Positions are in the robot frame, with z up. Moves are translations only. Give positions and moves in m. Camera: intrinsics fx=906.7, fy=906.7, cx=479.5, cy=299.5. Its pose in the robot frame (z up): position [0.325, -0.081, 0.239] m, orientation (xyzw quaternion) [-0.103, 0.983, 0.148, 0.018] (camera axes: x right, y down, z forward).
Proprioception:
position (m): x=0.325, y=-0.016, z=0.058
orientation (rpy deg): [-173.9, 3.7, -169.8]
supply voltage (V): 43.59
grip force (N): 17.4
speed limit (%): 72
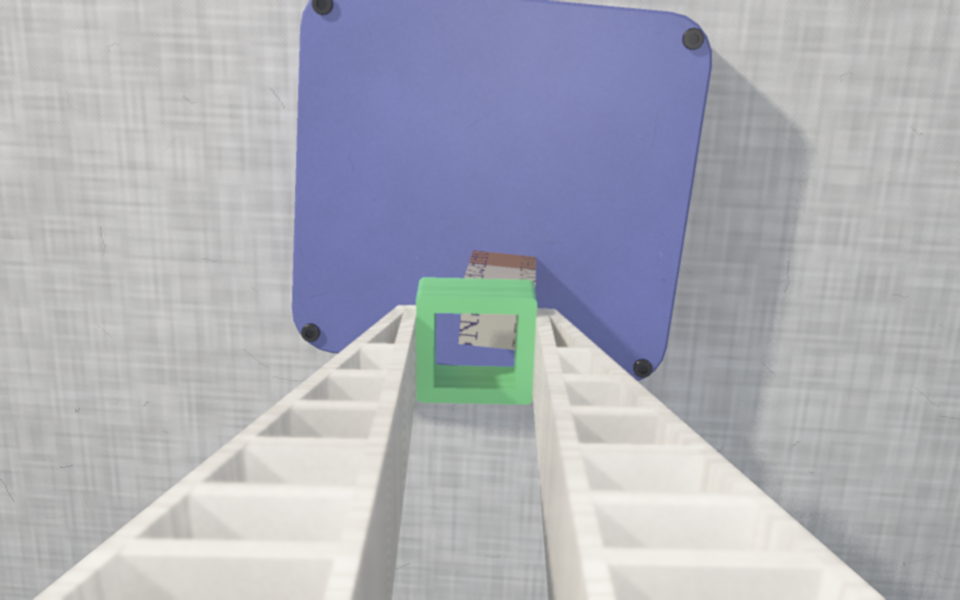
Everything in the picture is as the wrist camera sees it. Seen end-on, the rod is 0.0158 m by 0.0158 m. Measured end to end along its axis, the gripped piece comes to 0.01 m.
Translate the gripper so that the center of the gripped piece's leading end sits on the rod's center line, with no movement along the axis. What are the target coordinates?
x=0.321, y=-0.018, z=0.058

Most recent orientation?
[-173.9, 3.7, -169.8]
